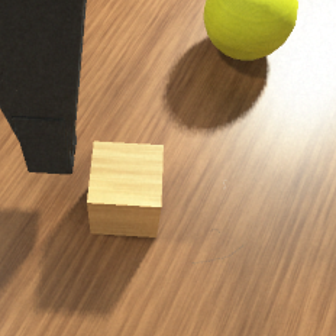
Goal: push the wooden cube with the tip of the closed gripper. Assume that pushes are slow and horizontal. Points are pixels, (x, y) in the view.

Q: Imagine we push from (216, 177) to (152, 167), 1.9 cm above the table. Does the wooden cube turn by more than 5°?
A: Yes
